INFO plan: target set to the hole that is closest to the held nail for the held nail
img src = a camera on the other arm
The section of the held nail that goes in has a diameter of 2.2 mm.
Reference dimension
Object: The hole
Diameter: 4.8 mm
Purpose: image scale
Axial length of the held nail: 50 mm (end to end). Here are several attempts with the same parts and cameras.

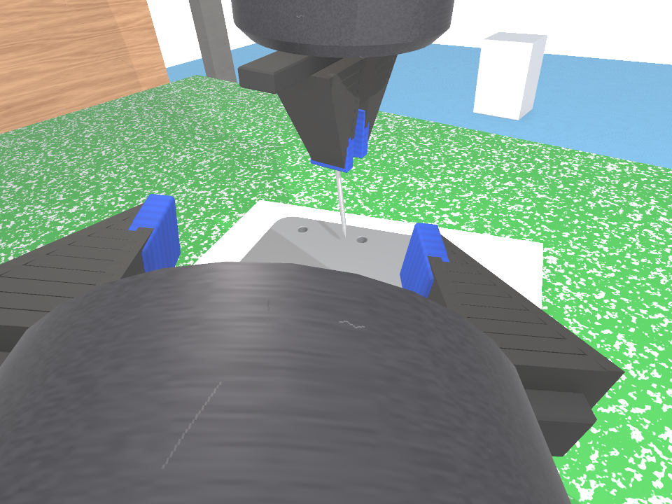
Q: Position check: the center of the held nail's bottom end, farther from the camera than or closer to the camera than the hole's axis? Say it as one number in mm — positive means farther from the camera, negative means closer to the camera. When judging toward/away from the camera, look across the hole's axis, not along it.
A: -2
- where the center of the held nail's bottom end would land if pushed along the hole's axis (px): (345, 242)

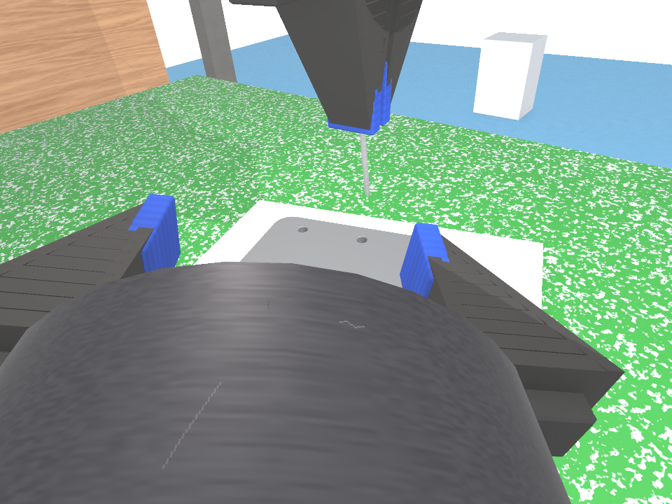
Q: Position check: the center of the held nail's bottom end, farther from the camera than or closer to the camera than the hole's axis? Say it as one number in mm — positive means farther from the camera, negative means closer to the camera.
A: -2
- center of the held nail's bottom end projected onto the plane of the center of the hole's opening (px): (368, 242)

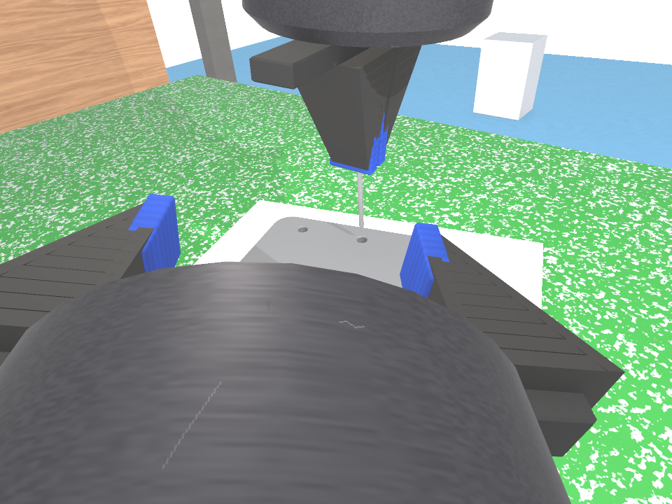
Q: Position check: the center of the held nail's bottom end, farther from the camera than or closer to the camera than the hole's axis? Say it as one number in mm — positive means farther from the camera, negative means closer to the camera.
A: 0
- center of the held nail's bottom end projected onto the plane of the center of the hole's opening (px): (361, 239)

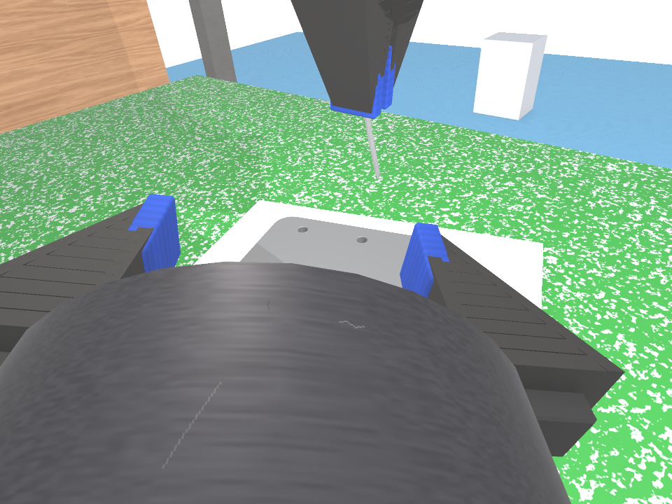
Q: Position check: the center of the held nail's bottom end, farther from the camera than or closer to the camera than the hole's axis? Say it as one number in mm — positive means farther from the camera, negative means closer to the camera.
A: 7
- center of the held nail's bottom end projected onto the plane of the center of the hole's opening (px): (378, 230)

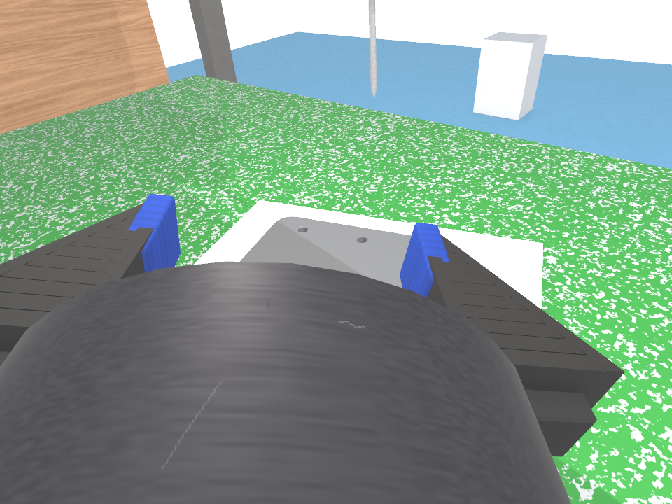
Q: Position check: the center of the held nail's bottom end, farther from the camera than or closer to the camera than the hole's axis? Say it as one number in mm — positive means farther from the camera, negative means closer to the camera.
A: -4
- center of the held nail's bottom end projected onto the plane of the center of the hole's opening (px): (375, 243)

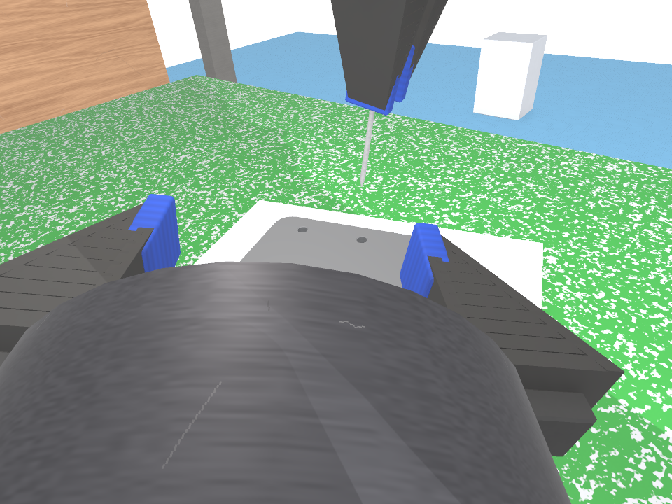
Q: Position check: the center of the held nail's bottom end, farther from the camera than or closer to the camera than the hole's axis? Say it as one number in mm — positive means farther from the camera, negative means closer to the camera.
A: -1
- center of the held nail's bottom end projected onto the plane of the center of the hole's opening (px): (363, 240)

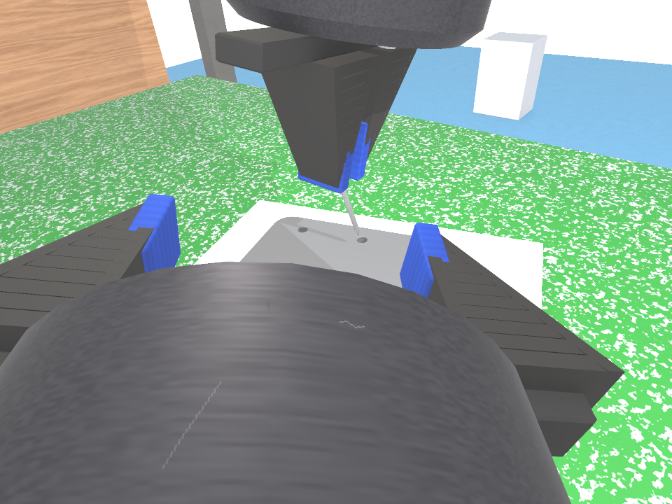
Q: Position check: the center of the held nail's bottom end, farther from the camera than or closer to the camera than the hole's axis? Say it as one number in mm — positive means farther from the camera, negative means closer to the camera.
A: -6
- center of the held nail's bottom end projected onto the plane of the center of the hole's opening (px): (359, 248)
